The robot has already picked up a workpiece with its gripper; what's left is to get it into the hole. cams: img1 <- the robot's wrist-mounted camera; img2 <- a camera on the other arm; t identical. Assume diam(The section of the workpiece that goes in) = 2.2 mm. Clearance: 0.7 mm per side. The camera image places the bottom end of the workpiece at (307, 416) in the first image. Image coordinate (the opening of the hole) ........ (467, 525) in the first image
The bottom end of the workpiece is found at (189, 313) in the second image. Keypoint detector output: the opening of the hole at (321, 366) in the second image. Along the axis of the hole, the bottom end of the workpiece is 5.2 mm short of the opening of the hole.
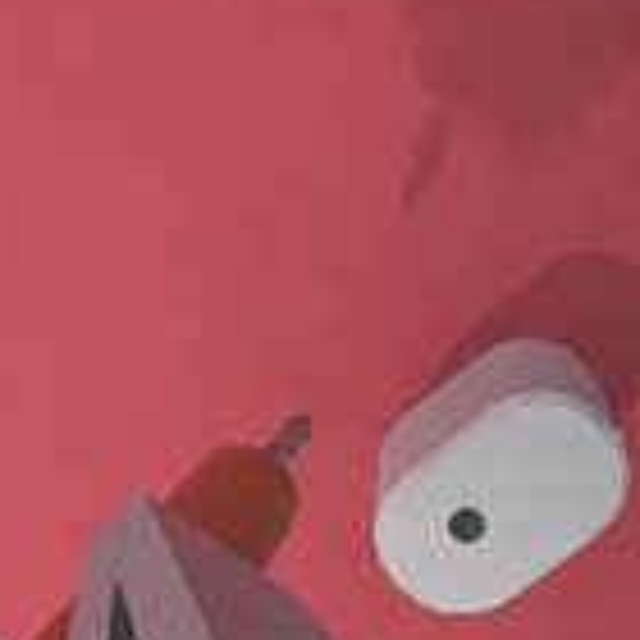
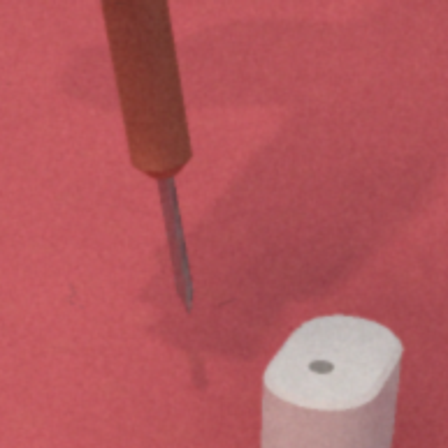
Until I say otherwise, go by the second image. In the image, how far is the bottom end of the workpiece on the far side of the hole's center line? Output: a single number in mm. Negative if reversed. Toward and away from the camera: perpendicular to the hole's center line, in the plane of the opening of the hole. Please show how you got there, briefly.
The second image: tip at (189, 313), hole at (321, 366)
The first image: tip at (307, 416), hole at (467, 525)
Let g be the gap along the axis, d the offset away from the second image's camera, and s the offset to the right in the second image
s ≈ -18.0 mm
In the second image it looks 6.0 mm out along the axis: 0.86 g + 0.52 d + 0.03 s = 6.0
In the first image it looks -10.2 mm out along the axis: 0.42 g - 0.74 d + 0.53 s = -10.2
Solving: g = 5.3 mm, d = 3.9 mm
Final answer: 3.9
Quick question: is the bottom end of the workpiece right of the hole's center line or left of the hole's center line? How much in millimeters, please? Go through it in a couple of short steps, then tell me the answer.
Tip at (189, 313), hole at (321, 366)
Gap along the axis ≈ 5.2 mm
Pushed straight in, it lands at (189, 347)
Its miss has a component of 132.6 px left
Scale that way ≈ 7.35 px/mm
Offset = 132.6 / 7.35 = 18.0 mm
Final answer: 18.0 mm left
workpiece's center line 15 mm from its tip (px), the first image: (266, 469)
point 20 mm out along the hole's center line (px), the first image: (476, 635)
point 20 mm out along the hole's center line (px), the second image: (330, 231)
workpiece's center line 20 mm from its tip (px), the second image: (164, 173)
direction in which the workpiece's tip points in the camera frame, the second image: [0.11, 0.79, 0.60]
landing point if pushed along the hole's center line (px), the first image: (311, 395)
